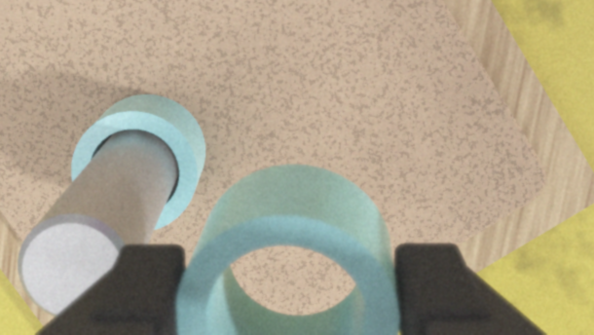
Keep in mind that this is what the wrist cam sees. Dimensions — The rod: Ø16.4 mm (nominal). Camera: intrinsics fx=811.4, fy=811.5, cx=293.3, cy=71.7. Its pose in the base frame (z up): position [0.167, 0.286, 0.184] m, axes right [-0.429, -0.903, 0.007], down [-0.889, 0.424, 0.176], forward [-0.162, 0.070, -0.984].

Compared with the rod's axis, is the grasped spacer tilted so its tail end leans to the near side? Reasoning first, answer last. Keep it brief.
If it were straight, the grasped spacer would be seen about 23° from end-on
It's seen about 26° from end-on
Its tail end leans 26 - 23 = 3° to the far side, so its leading end points to the near side
So: no
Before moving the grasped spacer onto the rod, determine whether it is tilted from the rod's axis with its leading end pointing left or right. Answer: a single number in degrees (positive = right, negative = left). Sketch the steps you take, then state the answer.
Leading end at (296, 253)
10 mm back along its center line: (290, 290)
If it were straight, that would be at (296, 286)
The difference has a component of 4.5 px left
At about 8.25 px/mm, that's 4.5 / 8.25 = 0.5 mm
Its tail end leans asin(0.5 / 10) = 3° that way, so its leading end points right
So: 3
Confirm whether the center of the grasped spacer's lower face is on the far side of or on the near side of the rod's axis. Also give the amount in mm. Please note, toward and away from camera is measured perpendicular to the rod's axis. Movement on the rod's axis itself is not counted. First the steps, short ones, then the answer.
Leading end at (296, 253), rod at (72, 271)
Gap along the axis ≈ 7.8 mm
Pushed straight on, it lands at (295, 231)
Its miss has a component of 102.8 px to the near side
Scale that way ≈ 6.64 px/mm
Offset = 102.8 / 6.64 = 15.5 mm
So: near side, 15.5 mm
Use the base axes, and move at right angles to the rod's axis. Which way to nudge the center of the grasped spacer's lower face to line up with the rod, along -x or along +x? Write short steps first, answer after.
Move right ≈ -28.4 mm, along [-0.69, -0.72, 0.00]
Move to the far side ≈ 15.5 mm, along [-0.72, 0.69, 0.00]
x: -28.4 × -0.69 + 15.5 × -0.72 = 8.4 mm
So: +x
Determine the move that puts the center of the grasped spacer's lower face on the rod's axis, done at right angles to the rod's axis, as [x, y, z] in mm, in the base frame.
[8.4, 31.3, 0.0]
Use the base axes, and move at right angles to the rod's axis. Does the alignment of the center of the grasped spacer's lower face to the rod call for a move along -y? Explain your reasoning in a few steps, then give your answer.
Move right ≈ -28.4 mm, along [-0.69, -0.72, 0.00]
Move to the far side ≈ 15.5 mm, along [-0.72, 0.69, 0.00]
y: -28.4 × -0.72 + 15.5 × 0.69 = 31.1 mm
So: no
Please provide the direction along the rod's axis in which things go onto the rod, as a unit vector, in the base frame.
[0.00, 0.00, -1.00]
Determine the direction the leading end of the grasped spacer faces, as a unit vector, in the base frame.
[0.02, -0.09, -1.00]
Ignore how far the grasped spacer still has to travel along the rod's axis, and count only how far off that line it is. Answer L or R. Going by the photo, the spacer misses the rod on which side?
R
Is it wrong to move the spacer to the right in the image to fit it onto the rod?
Yes
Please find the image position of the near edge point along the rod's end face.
(86, 225)
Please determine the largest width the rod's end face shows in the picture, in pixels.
101 px
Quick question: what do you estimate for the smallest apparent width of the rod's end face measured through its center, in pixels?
93 px
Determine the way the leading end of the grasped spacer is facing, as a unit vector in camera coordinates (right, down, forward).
[0.07, -0.23, 0.97]
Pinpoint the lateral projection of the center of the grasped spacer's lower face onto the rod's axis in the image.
(57, 295)
